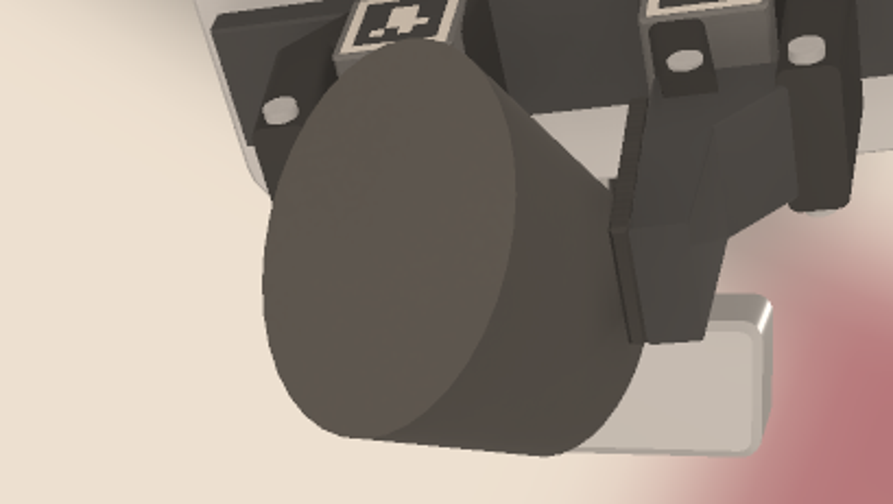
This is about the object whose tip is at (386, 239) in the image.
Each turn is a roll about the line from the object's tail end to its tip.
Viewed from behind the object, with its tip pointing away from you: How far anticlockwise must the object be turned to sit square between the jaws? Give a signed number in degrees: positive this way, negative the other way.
-16.7

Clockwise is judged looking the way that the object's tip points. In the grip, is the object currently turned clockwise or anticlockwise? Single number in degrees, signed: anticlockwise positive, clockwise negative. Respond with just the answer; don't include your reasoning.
16.7
